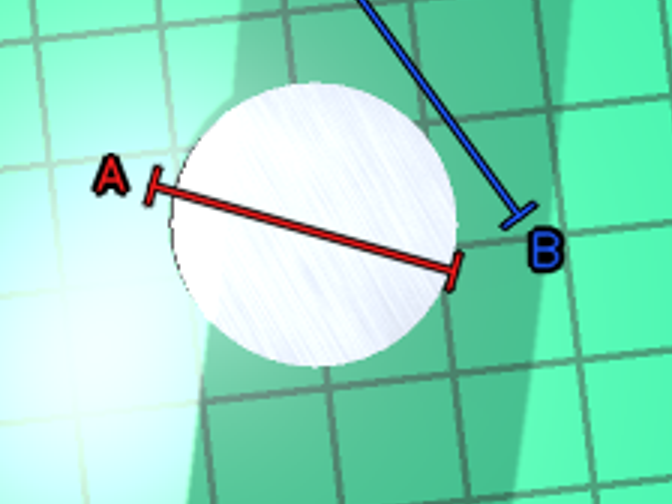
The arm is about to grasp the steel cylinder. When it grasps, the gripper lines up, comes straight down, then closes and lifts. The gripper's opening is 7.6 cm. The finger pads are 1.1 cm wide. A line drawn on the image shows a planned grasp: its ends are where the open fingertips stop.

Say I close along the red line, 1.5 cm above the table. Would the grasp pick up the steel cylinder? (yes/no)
yes
